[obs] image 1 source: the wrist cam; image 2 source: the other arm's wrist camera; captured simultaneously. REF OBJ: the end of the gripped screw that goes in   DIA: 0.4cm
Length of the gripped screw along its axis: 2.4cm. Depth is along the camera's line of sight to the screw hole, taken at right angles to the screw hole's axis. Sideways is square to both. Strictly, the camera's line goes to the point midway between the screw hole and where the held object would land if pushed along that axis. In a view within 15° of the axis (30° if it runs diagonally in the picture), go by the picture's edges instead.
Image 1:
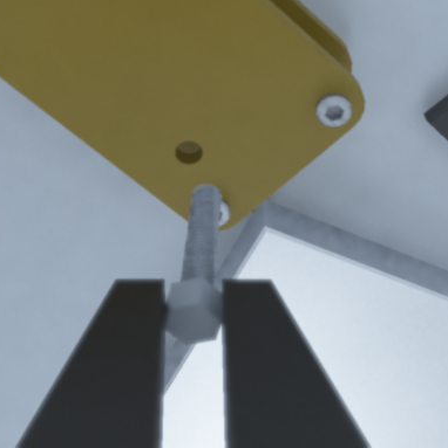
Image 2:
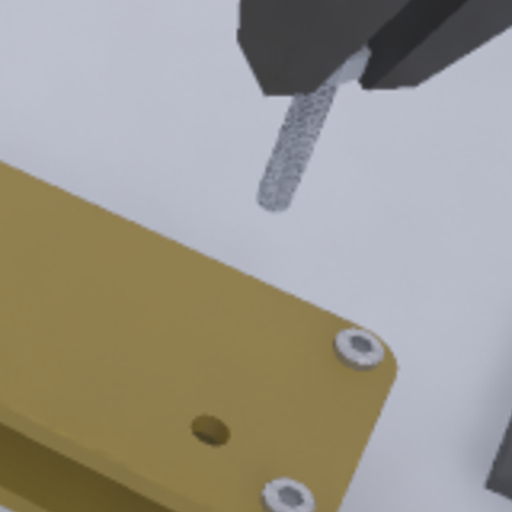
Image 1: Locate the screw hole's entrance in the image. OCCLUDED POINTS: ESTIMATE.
(188, 152)

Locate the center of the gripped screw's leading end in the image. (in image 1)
(207, 195)

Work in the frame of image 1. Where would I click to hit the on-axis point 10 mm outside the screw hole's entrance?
(187, 187)

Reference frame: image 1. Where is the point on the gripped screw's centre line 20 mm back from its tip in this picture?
(194, 300)

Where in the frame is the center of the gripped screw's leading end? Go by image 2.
(272, 201)

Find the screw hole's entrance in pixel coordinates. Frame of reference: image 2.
(210, 430)

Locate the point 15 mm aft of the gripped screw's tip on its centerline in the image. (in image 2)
(311, 101)

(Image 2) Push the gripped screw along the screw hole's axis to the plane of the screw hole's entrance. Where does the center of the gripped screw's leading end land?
(197, 358)

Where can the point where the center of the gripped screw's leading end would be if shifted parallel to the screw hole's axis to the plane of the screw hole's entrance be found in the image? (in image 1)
(207, 96)

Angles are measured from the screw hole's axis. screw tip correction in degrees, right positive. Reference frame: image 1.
-4

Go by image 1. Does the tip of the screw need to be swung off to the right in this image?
No.

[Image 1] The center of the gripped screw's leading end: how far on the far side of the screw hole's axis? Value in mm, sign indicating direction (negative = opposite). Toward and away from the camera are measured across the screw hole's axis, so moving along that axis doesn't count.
-11.0

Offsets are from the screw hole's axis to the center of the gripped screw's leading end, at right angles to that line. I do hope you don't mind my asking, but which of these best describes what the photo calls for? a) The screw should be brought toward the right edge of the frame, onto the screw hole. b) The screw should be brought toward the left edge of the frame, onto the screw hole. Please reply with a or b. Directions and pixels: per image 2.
a
